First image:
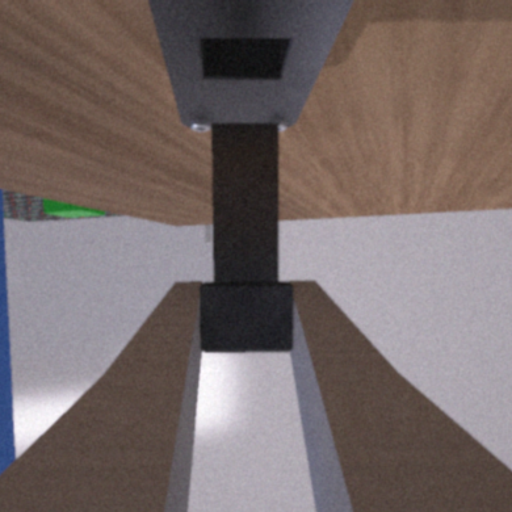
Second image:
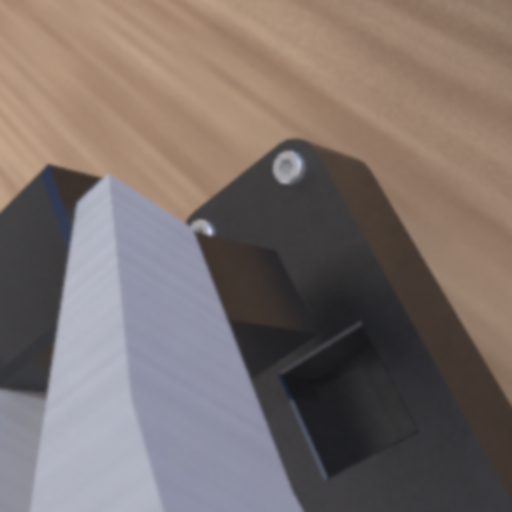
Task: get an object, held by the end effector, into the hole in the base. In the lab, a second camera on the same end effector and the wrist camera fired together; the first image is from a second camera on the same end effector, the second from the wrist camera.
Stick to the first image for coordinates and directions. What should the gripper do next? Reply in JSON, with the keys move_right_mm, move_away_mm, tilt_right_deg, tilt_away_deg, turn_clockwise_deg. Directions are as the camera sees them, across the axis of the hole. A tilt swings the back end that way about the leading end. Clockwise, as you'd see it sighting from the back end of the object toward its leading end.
{"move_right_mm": -0.1, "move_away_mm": -13.9, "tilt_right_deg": 0, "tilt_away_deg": 0, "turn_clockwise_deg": 2}

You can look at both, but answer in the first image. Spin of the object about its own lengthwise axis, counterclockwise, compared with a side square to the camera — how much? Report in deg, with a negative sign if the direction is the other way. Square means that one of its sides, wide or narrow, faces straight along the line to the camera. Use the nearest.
-1
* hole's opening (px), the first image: (243, 60)
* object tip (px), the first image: (244, 133)
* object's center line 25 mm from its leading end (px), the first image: (245, 240)
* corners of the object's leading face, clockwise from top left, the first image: (211, 122), (278, 122), (273, 142), (214, 142)
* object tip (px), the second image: (262, 315)
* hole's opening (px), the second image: (343, 400)
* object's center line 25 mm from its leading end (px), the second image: (154, 297)
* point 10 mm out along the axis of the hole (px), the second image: (304, 396)
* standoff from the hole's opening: 10.1 mm
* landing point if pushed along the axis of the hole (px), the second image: (300, 322)
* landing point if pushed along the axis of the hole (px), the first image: (244, 89)
